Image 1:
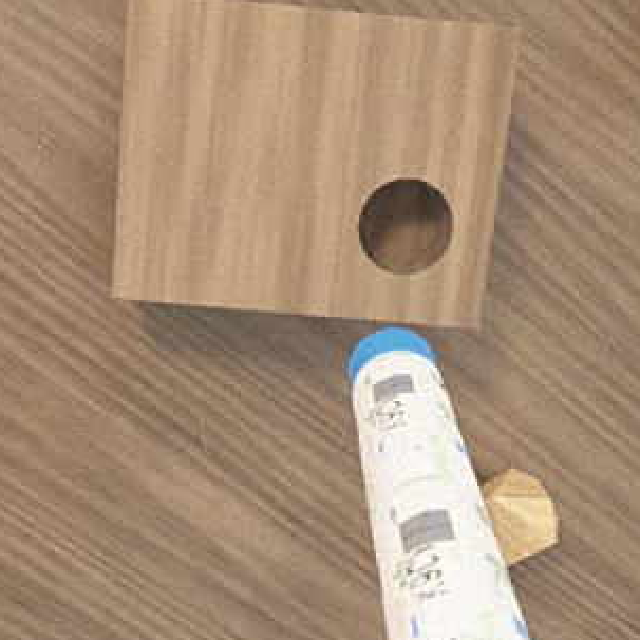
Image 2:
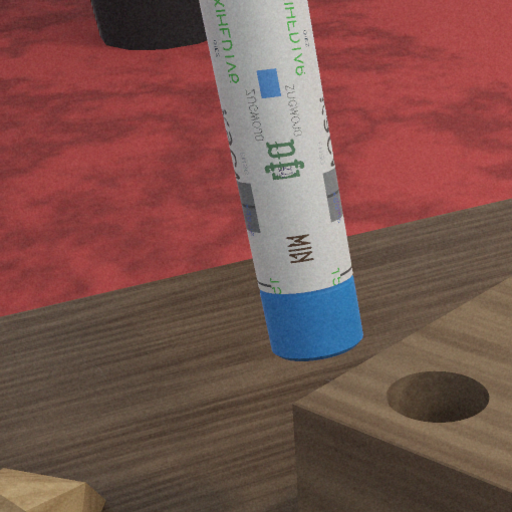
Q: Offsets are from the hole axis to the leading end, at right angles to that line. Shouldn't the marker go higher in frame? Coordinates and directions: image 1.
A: Yes
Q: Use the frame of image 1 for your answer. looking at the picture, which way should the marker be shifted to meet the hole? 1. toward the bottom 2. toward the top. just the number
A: 2
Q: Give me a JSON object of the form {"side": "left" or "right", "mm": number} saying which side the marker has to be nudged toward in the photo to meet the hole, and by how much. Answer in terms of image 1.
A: {"side": "right", "mm": 2}
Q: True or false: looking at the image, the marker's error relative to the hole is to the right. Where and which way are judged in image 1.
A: False
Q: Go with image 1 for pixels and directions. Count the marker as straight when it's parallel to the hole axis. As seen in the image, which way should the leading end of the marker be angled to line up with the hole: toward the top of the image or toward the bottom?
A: bottom
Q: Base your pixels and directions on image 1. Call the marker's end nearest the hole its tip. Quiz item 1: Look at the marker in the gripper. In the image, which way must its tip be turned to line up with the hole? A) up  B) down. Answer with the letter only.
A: B
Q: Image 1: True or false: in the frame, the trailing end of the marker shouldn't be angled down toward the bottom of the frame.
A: True
